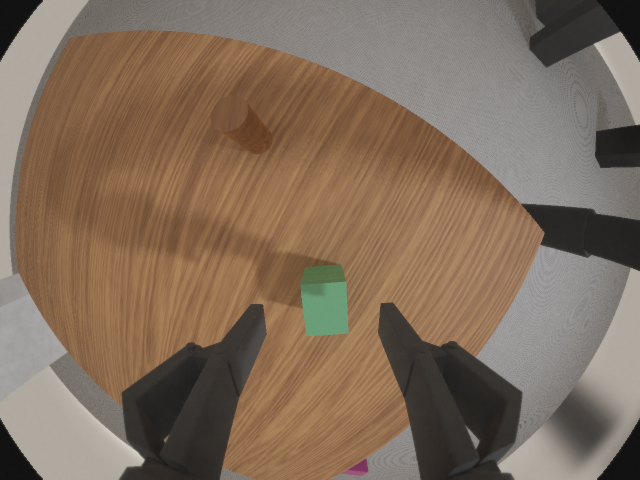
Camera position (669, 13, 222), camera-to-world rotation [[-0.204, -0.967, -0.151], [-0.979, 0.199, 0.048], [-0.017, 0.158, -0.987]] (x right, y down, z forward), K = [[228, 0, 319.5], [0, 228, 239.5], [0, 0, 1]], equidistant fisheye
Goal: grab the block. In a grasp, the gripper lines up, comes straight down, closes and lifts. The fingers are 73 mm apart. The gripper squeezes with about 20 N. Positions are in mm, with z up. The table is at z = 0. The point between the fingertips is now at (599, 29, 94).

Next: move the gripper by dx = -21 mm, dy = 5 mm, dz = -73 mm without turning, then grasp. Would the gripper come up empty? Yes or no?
No

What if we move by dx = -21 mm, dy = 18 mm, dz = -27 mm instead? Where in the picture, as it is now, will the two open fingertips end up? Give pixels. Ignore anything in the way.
(259, 328) and (352, 329)

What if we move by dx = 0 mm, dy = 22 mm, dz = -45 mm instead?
(253, 297) and (340, 298)
